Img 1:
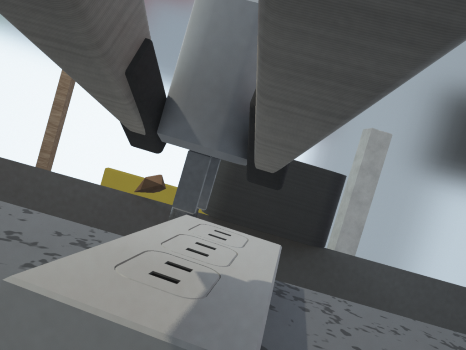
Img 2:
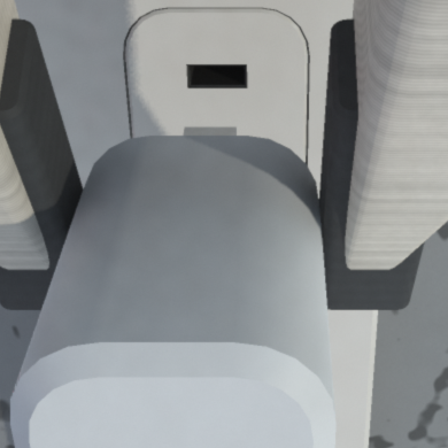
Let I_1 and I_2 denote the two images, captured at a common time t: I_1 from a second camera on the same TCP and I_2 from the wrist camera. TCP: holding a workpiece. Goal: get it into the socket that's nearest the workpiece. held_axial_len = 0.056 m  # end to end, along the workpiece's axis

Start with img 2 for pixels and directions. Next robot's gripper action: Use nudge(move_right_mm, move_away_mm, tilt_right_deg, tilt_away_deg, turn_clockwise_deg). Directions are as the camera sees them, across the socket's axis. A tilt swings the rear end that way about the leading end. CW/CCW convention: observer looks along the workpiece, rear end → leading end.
nudge(-0.1, 0.0, 0, 0, 0)
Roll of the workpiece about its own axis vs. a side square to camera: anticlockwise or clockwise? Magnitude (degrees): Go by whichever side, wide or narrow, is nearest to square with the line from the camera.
8 degrees anticlockwise
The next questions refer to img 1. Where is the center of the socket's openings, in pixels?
[172, 271]
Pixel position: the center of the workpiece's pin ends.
[189, 209]
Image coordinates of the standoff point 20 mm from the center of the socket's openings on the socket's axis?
[191, 204]
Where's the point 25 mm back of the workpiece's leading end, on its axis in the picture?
[214, 123]
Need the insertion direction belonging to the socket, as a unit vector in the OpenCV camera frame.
[-0.28, 0.96, 0.04]
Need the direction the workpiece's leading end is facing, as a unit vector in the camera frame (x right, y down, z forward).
[-0.28, 0.96, 0.04]
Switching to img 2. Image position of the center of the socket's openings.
[218, 119]
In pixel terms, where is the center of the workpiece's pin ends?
[212, 178]
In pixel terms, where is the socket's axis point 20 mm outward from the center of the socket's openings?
[211, 184]
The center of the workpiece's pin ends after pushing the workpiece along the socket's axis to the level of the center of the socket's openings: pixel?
[219, 119]
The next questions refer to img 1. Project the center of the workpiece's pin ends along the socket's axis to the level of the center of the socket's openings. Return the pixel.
[171, 271]
